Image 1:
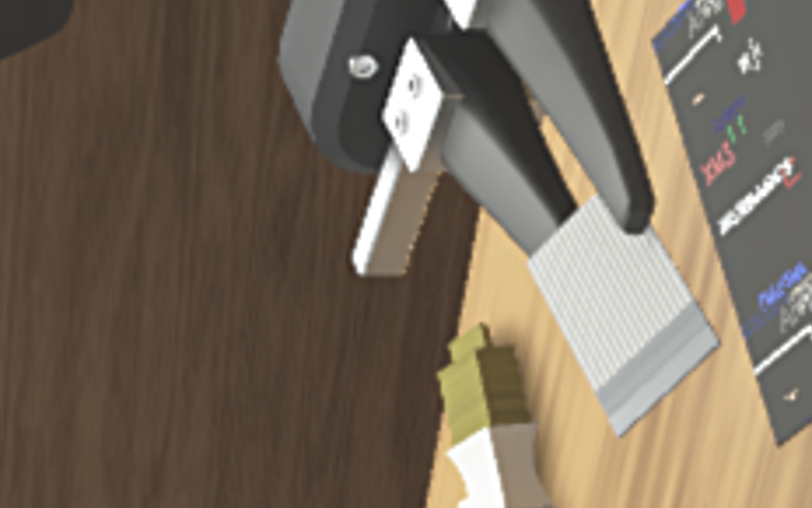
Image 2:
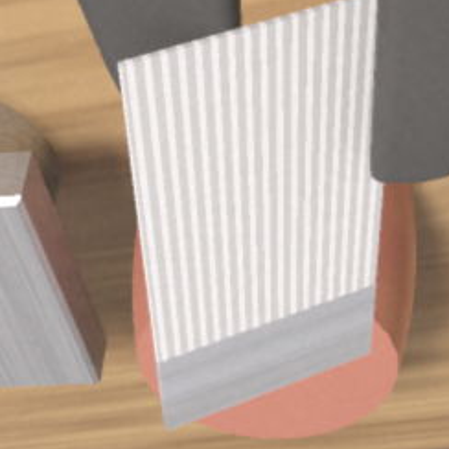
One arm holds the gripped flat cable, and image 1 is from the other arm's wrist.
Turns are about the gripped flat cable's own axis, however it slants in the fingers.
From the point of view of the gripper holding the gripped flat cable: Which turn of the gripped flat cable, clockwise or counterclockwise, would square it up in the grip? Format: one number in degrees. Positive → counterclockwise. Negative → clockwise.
-27.1
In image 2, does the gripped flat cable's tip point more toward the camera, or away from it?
Away
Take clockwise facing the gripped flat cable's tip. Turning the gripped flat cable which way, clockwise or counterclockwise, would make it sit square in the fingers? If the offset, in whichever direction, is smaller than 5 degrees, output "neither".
Counterclockwise
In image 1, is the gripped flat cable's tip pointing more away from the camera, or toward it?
Toward
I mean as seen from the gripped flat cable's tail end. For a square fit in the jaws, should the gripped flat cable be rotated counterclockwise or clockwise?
Clockwise
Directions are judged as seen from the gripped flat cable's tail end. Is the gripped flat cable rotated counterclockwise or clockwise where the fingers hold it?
Counterclockwise
